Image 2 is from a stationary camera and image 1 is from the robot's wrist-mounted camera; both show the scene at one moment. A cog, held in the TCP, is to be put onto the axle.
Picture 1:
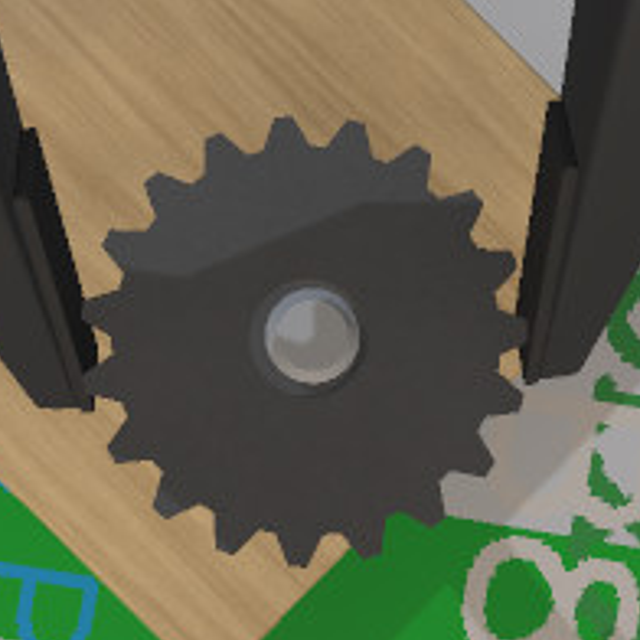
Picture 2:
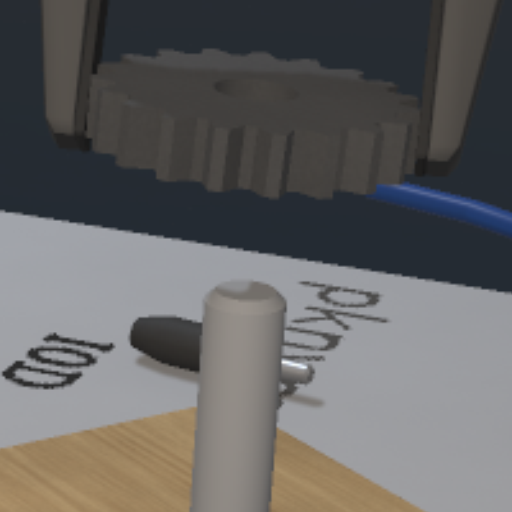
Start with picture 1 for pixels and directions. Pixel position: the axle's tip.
[312, 335]
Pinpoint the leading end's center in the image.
[304, 339]
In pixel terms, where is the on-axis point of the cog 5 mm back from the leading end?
[307, 339]
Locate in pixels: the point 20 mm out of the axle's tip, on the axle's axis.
[314, 339]
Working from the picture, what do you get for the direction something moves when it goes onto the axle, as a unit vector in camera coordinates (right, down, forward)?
[-0.05, 0.04, 1.00]
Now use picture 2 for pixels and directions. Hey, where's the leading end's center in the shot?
[248, 149]
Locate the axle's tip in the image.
[246, 290]
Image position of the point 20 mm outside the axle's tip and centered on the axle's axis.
[256, 143]
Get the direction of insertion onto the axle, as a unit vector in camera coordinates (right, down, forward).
[-0.01, 0.91, 0.42]
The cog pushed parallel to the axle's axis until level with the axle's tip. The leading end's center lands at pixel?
[238, 289]
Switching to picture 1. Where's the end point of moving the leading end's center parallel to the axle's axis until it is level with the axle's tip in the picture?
[304, 336]
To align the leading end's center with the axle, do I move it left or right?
Right
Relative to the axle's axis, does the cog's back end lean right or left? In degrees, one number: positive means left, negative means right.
-3
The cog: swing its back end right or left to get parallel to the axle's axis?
Left
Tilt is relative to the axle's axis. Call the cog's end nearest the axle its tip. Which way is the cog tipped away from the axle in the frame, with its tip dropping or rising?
dropping
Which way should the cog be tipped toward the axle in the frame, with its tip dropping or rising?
rising
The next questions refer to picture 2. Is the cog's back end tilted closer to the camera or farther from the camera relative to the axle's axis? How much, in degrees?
Farther, 1 degree
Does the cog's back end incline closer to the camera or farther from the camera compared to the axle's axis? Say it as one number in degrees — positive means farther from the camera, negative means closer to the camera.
1
